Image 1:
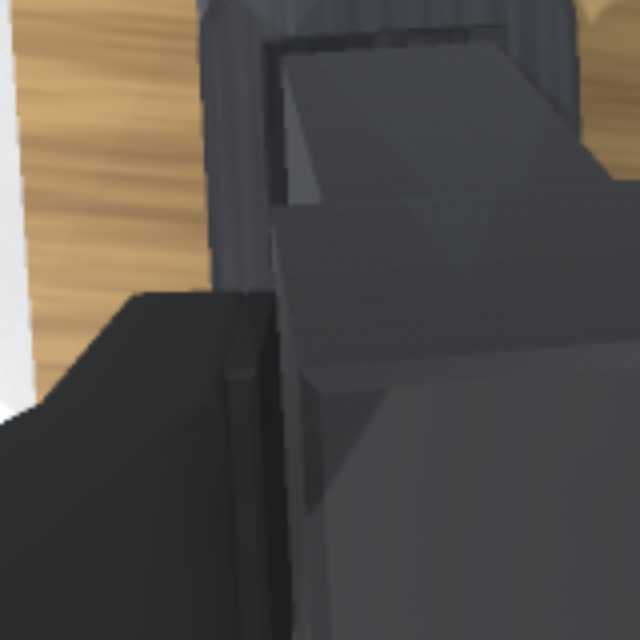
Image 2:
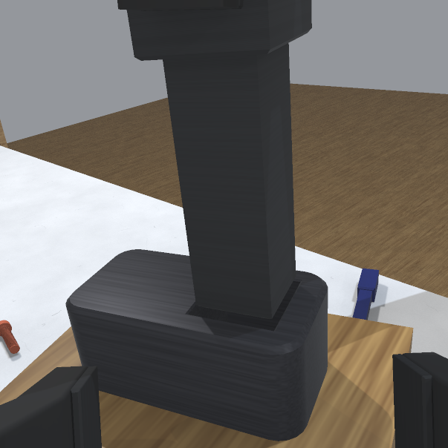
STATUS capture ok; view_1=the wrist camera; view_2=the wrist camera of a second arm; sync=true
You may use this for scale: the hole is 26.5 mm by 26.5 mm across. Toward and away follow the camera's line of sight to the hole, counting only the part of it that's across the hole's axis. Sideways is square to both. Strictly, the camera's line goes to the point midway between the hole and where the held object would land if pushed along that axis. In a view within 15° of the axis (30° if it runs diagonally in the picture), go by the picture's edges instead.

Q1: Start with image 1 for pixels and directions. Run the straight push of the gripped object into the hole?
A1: Yes. It's lined up and straight, so guide it straight in.

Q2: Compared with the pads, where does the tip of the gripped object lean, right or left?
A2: left

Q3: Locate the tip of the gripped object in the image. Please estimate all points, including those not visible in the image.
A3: (391, 149)

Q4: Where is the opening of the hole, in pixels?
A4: (390, 153)

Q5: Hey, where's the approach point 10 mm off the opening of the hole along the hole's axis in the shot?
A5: (400, 178)

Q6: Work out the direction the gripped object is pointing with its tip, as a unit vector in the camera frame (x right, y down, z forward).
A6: [-0.11, -0.10, 0.99]

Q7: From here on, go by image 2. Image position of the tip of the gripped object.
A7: (247, 293)

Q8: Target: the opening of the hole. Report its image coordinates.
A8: (245, 296)

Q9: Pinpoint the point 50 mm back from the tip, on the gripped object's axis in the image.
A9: (234, 131)

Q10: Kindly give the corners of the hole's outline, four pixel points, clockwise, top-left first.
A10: (222, 269), (300, 280), (273, 329), (187, 313)

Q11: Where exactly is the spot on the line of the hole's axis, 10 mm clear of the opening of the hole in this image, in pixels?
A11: (243, 268)

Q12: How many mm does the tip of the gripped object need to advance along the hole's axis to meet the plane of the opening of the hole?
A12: 1.2 mm

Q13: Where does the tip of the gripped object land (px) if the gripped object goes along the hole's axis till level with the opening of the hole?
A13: (247, 296)

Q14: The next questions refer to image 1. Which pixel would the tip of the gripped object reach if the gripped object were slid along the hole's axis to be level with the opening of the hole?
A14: (390, 147)

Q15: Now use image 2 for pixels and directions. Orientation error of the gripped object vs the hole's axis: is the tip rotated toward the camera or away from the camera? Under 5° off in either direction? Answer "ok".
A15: ok
